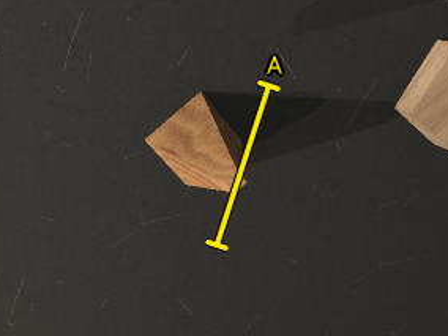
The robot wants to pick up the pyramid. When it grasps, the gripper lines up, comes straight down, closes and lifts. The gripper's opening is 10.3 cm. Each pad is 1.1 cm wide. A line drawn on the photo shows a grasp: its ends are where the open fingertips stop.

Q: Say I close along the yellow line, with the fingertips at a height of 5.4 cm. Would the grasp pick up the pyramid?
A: No
